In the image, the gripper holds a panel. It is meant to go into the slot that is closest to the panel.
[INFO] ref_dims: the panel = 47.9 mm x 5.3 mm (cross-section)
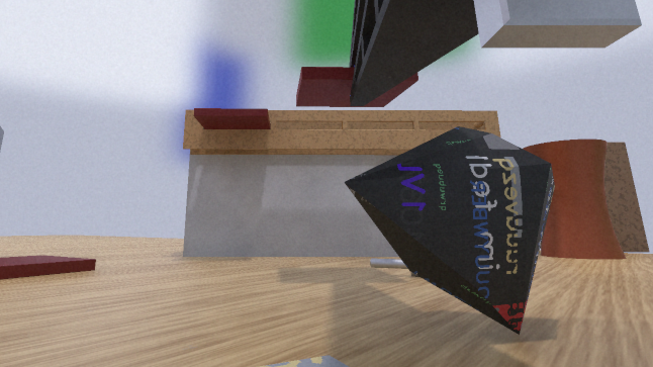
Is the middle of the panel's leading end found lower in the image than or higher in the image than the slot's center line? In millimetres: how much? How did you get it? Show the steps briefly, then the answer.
Leading end at (339, 102), slot at (309, 125)
Gap along the axis ≈ 72.4 mm
Pushed straight in, it lands at (326, 133)
Its miss has a component of 8.5 px toward the bottom of the picture
Scale that way ≈ 1.32 px/mm
Offset = 8.5 / 1.32 = 6.4 mm
Answer: 6.4 mm lower
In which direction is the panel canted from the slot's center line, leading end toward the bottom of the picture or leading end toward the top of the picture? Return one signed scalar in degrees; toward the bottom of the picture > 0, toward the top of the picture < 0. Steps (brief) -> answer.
Leading end at (339, 102)
30 mm back along its center line: (349, 88)
If it were straight, that would be at (348, 82)
The difference has a component of 5.9 px toward the bottom of the picture
At about 2.0 px/mm, that's 5.9 / 2.0 = 3.0 mm
Its tail end leans asin(3.0 / 30) = 6° that way, so its leading end points toward the top of the picture
Answer: -6
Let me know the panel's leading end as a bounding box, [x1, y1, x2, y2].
[295, 97, 383, 107]
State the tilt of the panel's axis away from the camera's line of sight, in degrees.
16
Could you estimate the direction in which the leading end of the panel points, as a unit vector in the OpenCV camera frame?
[-0.03, 0.15, 0.99]
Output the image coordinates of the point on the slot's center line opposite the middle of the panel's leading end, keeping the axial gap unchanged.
(315, 91)
